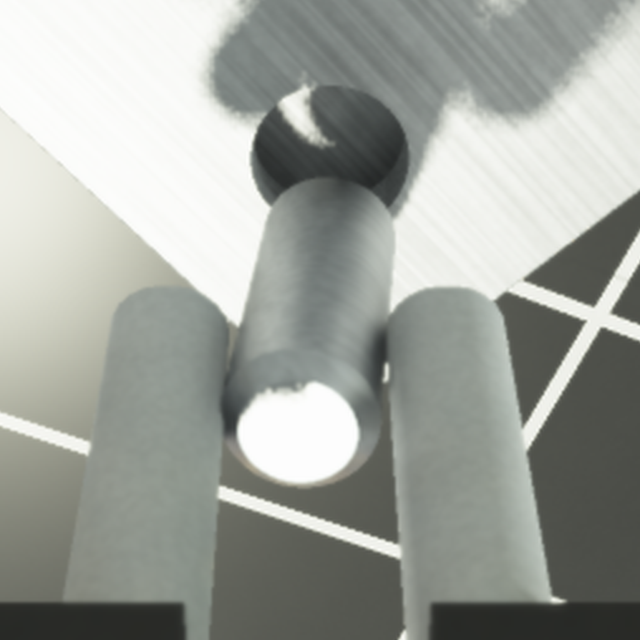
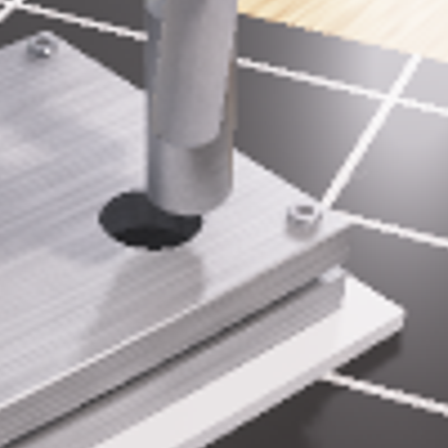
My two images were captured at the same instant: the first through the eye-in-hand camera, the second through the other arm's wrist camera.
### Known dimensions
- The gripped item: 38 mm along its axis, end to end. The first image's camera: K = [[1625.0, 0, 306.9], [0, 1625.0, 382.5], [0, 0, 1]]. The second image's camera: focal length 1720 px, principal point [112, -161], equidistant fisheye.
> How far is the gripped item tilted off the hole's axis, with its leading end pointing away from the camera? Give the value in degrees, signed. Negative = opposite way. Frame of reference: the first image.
2.2
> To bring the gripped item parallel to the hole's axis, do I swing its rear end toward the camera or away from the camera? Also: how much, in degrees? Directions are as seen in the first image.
away, 2.2°
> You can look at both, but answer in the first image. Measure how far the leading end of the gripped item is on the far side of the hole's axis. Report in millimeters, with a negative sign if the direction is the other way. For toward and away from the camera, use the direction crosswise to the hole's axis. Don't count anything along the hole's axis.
6
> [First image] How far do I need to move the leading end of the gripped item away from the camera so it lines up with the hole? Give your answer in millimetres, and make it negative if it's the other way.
-6
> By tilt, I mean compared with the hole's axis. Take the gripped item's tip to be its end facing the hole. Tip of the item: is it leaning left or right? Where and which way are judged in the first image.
Right.
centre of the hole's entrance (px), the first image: [329, 160]
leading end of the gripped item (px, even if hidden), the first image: [330, 230]
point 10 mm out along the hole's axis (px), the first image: [331, 204]
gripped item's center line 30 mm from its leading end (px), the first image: [306, 380]
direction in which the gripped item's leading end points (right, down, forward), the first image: [0.08, -0.50, 0.86]
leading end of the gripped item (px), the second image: [188, 196]
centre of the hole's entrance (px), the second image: [150, 218]
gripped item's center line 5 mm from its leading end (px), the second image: [189, 171]
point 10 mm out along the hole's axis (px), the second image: [153, 166]
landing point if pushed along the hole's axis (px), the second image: [187, 220]
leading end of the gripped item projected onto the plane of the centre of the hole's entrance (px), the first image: [329, 210]
